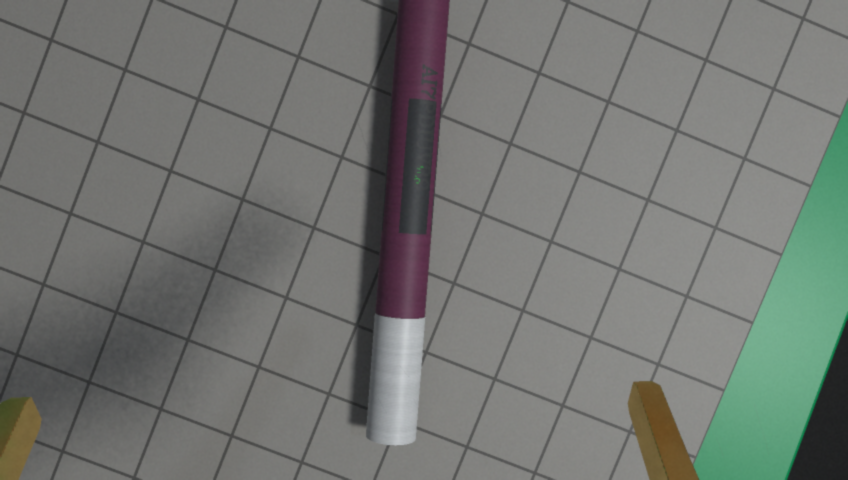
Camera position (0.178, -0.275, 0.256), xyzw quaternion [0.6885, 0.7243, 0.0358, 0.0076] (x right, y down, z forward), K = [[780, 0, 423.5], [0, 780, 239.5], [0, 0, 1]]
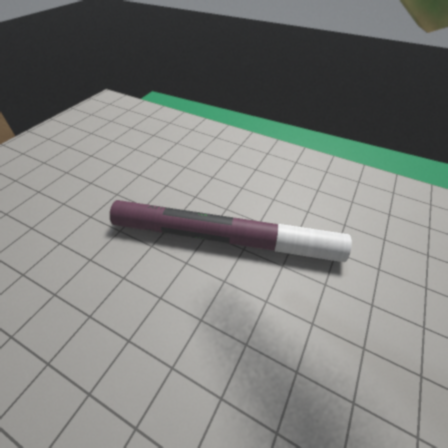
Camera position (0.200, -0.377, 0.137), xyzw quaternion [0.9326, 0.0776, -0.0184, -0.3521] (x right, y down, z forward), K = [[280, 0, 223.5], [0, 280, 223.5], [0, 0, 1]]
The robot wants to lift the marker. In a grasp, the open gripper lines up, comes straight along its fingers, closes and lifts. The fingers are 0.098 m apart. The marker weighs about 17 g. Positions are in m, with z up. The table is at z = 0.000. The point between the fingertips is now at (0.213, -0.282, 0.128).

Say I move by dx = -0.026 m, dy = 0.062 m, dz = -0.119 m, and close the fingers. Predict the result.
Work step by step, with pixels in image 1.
Open fingertips: (409, 229) and (713, 224)
Their height above the table: 0.009 m
Way in: a finger hits the marker at (405, 257).
Answer: A finger hits the marker on the way in.

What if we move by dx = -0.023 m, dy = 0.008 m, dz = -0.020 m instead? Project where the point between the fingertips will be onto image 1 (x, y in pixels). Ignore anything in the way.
(394, 253)

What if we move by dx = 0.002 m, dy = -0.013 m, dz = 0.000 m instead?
(257, 406)

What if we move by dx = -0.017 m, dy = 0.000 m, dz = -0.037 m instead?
(353, 275)

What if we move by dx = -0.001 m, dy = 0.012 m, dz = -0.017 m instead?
(409, 371)

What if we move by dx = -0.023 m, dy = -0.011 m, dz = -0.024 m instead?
(294, 246)

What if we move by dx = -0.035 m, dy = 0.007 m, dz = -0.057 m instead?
(391, 191)

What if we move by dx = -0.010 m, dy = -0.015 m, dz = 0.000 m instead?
(249, 337)

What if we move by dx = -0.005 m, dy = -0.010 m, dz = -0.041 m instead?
(307, 324)
